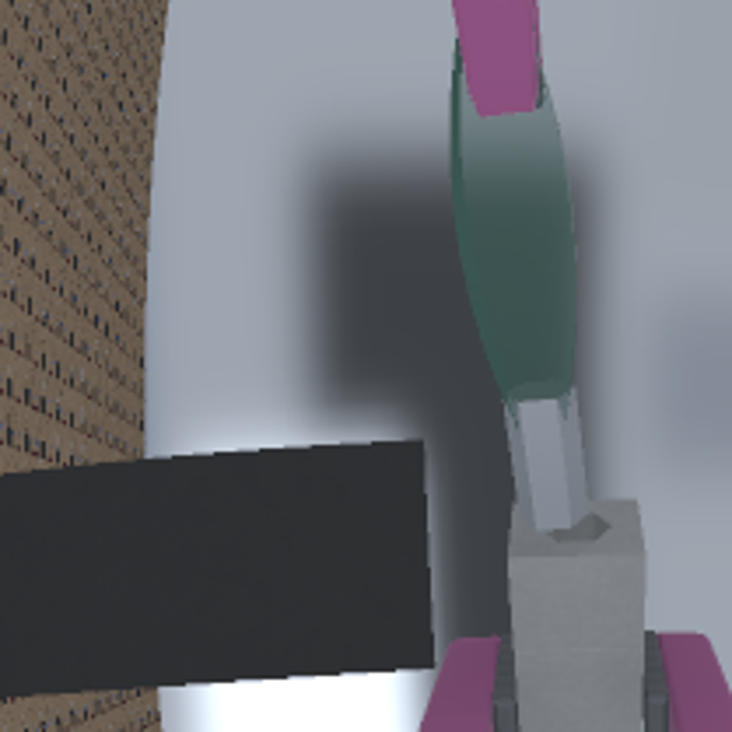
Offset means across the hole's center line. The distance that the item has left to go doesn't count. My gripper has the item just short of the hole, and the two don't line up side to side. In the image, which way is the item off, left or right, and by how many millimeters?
Left, 1.8 mm
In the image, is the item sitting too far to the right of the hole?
No
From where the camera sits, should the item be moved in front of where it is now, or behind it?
behind
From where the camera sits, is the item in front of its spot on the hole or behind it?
in front
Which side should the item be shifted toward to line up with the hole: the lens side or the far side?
the far side
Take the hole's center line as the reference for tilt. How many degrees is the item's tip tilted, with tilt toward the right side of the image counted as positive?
5°
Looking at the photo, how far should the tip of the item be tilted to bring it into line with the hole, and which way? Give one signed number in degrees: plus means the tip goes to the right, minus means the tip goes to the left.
-5°
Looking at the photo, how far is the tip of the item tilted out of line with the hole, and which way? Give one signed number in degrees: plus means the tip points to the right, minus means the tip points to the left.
5°
